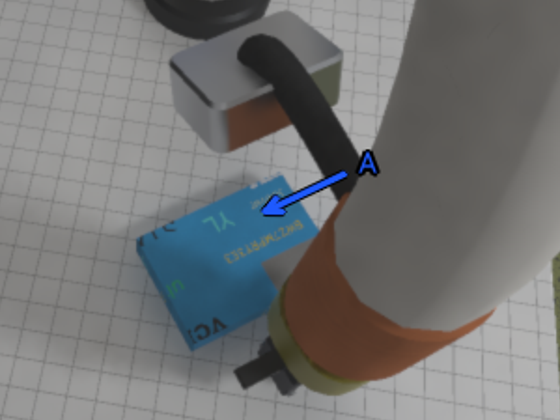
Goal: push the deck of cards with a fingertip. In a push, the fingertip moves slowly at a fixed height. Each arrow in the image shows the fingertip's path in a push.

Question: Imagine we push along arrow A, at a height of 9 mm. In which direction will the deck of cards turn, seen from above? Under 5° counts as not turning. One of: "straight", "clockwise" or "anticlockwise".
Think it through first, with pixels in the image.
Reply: The push goes from (344, 174) to (265, 211).
In the image, it goes mostly left.
The center of mass is at (237, 259).
The push's line passes above the center of mass.
Pushing left, above the center of mass, turns it counterclockwise.
Answer: anticlockwise
